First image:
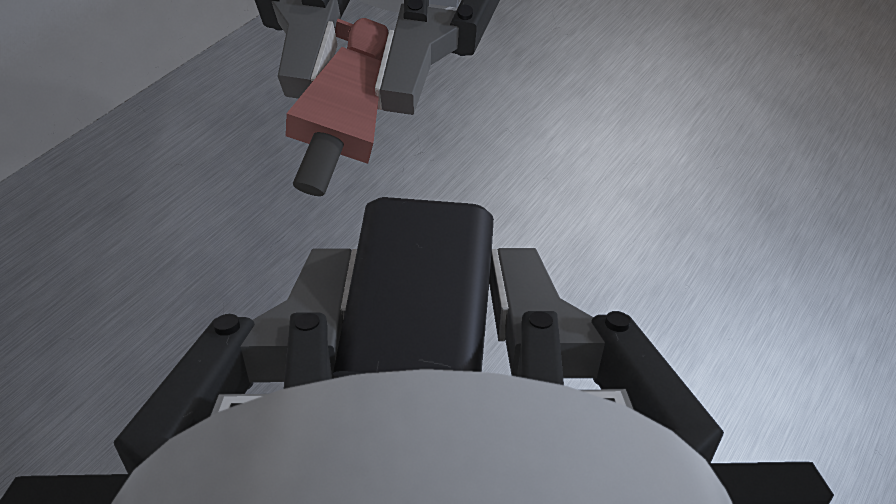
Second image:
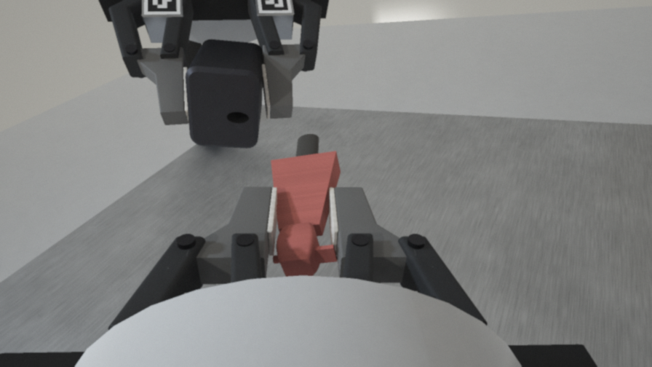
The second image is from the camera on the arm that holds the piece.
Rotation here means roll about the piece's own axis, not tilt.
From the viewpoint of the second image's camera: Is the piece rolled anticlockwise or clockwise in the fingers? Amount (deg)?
anticlockwise, 13°

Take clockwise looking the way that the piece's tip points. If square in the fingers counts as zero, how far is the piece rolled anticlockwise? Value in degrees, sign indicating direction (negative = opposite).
13

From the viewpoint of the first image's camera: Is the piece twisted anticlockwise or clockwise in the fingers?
clockwise

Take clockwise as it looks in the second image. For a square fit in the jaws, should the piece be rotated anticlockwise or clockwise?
clockwise

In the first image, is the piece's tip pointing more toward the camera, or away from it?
toward
